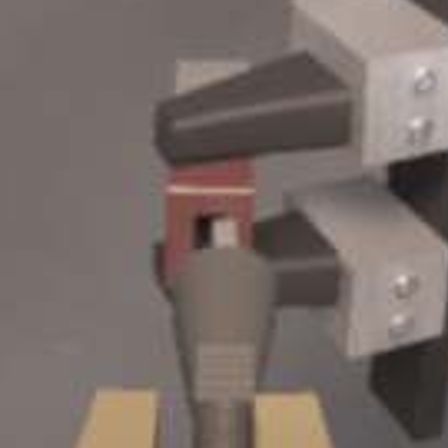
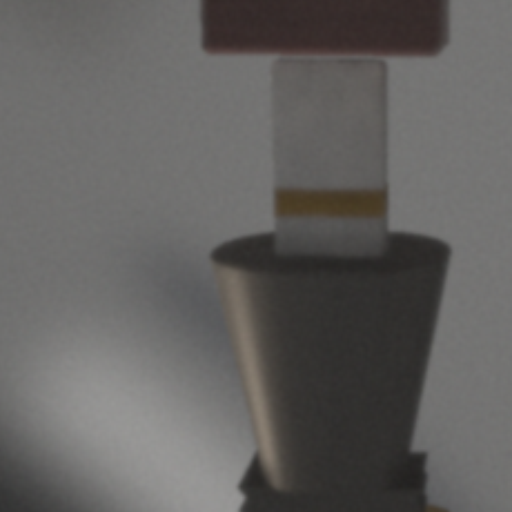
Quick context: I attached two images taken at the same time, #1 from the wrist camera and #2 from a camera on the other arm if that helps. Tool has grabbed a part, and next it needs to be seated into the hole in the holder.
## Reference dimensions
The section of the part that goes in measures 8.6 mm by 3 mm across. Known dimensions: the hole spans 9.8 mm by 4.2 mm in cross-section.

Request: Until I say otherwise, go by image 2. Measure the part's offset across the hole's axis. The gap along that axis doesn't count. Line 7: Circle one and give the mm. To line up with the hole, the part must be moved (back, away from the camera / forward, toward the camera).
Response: Back, away from the camera, 2 mm

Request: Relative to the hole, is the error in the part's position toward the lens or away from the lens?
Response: Toward the lens

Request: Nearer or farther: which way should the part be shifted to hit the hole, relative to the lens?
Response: Farther
